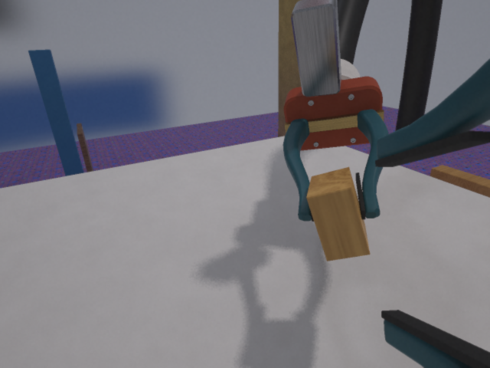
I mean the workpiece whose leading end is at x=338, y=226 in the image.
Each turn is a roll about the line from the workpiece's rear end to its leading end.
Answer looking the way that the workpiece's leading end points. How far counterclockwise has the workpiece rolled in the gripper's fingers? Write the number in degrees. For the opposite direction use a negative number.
-11
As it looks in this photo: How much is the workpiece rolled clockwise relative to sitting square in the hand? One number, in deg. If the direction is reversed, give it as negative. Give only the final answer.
-11
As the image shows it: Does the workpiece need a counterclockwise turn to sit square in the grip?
no
